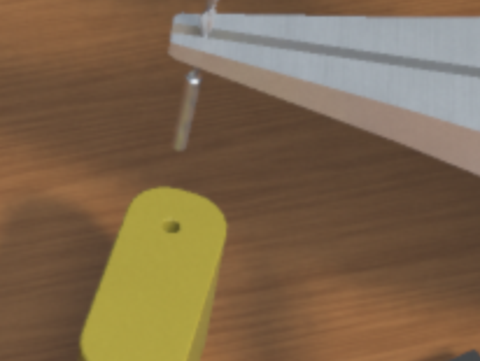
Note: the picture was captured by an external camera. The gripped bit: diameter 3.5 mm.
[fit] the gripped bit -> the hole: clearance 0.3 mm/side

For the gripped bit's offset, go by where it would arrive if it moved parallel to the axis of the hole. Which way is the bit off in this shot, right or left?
It's off to the left.
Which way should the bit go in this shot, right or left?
It should go right.
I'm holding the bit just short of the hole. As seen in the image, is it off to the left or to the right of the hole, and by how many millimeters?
To the left, 1 mm
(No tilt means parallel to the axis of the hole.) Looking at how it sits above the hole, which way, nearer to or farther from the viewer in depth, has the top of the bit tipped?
Toward the viewer
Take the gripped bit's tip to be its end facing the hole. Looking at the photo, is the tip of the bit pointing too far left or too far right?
It's pointing too far left.
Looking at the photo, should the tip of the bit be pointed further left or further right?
It should be pointed further right.
